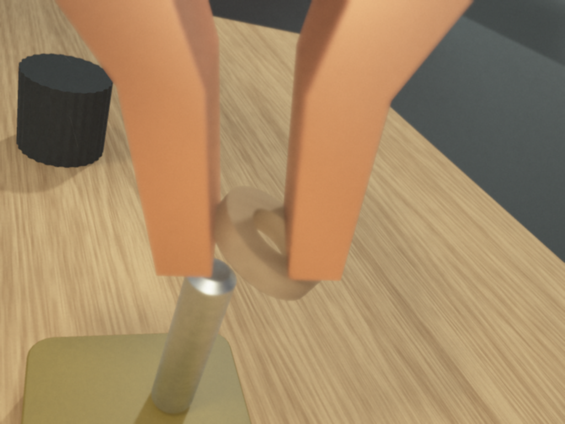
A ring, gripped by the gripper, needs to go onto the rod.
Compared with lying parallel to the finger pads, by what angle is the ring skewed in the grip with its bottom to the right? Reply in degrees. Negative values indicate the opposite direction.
-36.3

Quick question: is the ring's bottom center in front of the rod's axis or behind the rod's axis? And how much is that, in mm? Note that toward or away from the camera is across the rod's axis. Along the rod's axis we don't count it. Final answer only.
behind, 2.1 mm

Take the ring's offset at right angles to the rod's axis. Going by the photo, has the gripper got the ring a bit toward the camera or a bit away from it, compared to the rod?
A bit away from the camera, 2.1 mm.

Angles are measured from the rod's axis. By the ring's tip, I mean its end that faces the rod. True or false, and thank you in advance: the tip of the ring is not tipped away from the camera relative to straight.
True

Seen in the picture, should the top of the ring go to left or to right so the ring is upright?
left

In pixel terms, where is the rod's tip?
[213, 269]

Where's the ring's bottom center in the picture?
[261, 249]

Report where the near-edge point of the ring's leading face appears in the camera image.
[252, 287]

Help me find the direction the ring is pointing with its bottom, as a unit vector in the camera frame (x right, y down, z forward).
[-0.64, 0.65, 0.41]

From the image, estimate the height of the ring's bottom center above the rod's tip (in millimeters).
5.3 mm

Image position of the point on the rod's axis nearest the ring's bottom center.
[222, 244]

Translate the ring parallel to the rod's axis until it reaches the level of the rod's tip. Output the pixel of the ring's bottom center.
[251, 273]
